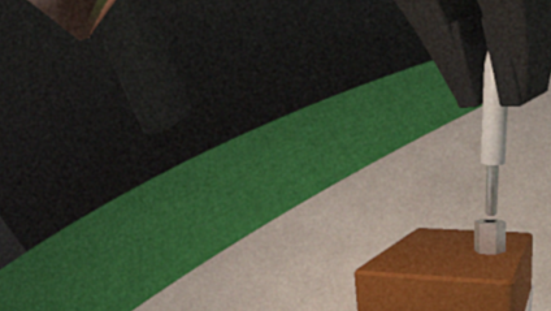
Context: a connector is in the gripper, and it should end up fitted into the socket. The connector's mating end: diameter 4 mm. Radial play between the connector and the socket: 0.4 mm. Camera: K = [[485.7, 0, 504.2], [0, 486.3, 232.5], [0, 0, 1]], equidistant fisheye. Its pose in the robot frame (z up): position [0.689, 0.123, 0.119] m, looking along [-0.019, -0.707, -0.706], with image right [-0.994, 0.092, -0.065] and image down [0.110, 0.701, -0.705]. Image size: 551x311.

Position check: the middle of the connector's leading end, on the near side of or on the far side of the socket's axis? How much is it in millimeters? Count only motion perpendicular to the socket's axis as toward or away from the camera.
Hard to tell from this view: probably between 13.0 mm to the near side and 3.0 mm to the near side. I'd look again from closer, or from another side.
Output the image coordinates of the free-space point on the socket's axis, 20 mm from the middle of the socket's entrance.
[490, 163]
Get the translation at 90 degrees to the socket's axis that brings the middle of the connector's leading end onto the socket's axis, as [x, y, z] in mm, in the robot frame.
[0.1, -5.1, -3.2]
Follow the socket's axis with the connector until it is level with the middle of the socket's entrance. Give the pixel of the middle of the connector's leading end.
[490, 224]
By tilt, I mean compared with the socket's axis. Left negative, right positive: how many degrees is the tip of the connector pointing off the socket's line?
-1.8°
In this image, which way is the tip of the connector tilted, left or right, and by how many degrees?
Left, 1.8 degrees
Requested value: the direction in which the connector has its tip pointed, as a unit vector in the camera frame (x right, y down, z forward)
[-0.05, 0.93, 0.37]
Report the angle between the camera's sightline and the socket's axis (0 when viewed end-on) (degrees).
78.7
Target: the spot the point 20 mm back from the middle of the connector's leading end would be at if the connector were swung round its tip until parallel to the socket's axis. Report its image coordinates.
[491, 155]
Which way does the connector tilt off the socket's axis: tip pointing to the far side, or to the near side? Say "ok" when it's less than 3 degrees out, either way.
far side
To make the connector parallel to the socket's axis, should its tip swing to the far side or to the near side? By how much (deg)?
9.4 degrees to the near side
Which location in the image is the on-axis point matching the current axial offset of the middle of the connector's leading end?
[490, 211]
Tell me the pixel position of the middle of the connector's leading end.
[490, 214]
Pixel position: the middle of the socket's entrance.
[490, 221]
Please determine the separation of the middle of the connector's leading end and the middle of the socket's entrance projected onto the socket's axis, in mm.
3.4
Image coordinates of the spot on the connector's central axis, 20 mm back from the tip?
[493, 156]
